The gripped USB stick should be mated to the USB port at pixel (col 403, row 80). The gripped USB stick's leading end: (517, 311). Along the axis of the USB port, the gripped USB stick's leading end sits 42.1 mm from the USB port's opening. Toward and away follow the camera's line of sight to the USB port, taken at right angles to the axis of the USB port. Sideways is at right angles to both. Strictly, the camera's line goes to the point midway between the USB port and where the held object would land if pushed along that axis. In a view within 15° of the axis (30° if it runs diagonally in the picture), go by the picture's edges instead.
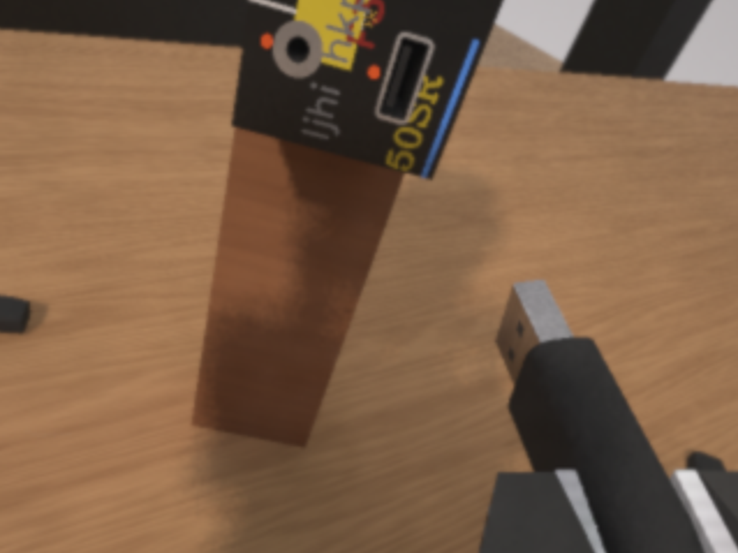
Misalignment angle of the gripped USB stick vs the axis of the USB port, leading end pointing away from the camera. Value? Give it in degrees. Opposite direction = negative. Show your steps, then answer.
If it were straight, the gripped USB stick would be seen about 38° from end-on
It's seen about 51° from end-on
Its rear end leans 51 - 38 = 13° further from the camera, so its leading end points nearer to the camera
Answer: -13
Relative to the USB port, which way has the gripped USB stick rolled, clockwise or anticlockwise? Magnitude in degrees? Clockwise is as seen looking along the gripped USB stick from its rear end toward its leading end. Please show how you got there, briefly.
Across its leading end, its midline runs from (502, 313) to (532, 309)
Matched to the USB port, that would run from (504, 310) to (531, 312)
So it's rolled about 17° anticlockwise
Answer: anticlockwise, 17°
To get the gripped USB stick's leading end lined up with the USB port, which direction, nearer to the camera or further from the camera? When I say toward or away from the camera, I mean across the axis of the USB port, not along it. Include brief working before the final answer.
Leading end at (517, 311), USB port at (403, 80)
Gap along the axis ≈ 42.1 mm
Pushed straight in, it lands at (476, 183)
Its miss has a component of 123.2 px further from the camera
Scale that way ≈ 5.39 px/mm
Offset = 123.2 / 5.39 = 22.9 mm
Answer: nearer
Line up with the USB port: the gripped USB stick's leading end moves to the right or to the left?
left
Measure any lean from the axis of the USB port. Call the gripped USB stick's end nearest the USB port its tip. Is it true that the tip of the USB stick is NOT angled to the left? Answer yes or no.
no
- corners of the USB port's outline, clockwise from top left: (401, 35), (430, 44), (404, 121), (378, 113)
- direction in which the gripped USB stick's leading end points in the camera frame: [-0.14, -0.81, 0.57]
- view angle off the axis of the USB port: 17°
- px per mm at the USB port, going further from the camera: 6.1
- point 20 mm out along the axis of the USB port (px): (411, 123)
